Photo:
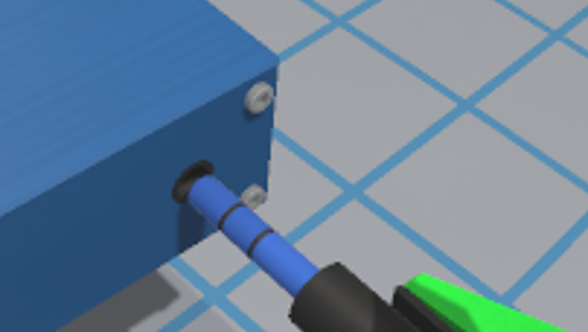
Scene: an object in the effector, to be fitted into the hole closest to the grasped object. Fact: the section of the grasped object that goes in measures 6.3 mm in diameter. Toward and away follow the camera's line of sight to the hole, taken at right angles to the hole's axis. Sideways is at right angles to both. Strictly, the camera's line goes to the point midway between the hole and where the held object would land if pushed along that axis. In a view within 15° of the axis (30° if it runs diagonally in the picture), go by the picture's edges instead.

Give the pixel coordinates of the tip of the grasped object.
x=198, y=187

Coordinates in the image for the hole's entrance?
x=192, y=182

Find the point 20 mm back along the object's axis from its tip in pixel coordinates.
x=275, y=256

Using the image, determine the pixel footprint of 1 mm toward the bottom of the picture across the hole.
5.7

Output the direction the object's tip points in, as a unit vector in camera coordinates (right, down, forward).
[-0.66, -0.57, 0.49]

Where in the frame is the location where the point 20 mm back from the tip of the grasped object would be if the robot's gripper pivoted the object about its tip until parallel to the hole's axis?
x=274, y=258

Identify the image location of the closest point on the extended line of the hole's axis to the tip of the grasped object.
x=198, y=187

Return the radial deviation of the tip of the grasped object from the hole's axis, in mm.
0.0
